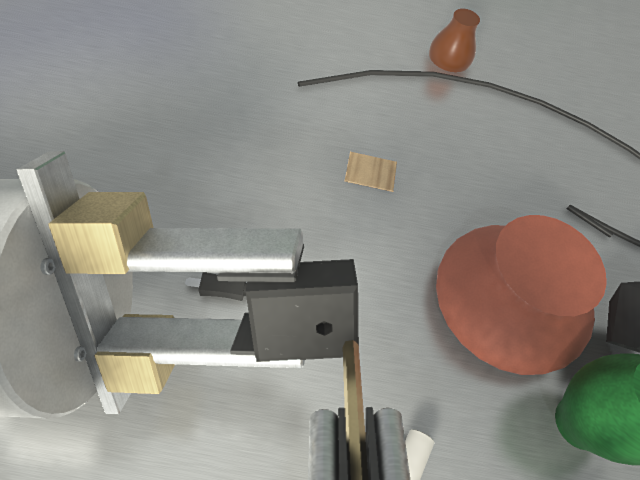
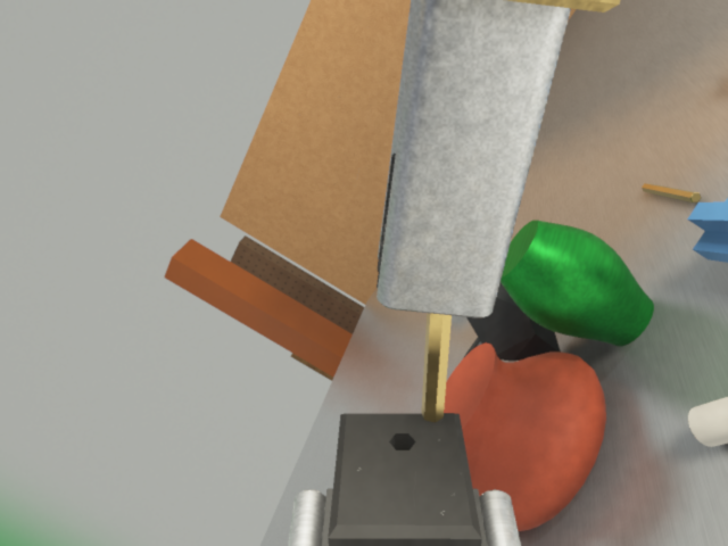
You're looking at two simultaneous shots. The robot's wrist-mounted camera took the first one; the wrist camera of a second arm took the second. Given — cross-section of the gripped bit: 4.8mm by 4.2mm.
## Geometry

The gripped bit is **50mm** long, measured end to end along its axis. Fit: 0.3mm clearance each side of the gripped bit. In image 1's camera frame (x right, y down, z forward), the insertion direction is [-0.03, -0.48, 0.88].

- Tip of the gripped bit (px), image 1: (350, 345)
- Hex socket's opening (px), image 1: (324, 328)
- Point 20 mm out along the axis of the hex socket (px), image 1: (326, 378)
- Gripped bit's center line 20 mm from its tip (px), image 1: (353, 397)
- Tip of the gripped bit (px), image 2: (432, 415)
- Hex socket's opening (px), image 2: (402, 441)
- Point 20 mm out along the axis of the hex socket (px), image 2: (402, 361)
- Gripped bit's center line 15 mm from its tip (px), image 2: (436, 360)
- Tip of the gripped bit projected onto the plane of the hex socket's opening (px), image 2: (432, 416)
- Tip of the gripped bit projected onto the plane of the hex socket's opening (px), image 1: (350, 344)
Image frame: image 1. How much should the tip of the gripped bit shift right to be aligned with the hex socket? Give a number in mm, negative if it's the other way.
-7.3
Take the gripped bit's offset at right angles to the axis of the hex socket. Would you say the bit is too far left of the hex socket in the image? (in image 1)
No
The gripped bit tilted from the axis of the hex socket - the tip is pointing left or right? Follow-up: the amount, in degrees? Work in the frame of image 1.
Right, 3°
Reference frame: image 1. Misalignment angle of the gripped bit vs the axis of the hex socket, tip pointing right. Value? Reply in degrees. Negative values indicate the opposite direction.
3
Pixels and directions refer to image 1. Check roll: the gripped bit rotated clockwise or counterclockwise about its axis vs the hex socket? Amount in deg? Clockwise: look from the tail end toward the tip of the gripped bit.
Clockwise, 20°
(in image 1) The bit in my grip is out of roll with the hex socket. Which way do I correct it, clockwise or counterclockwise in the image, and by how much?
Counterclockwise, by 20°.
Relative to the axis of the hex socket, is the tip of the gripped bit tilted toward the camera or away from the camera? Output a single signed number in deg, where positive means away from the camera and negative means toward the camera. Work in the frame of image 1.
-1
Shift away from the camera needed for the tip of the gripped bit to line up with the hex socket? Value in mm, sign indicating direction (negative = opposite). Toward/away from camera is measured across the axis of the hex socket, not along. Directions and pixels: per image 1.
-6.9
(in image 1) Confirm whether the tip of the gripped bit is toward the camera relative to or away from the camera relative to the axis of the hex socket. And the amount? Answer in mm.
Away, 6.9 mm
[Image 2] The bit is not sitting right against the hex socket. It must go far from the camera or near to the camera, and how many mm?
Near to the camera, by 8.0 mm.
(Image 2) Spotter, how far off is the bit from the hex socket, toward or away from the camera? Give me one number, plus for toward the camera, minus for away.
-8.0 mm
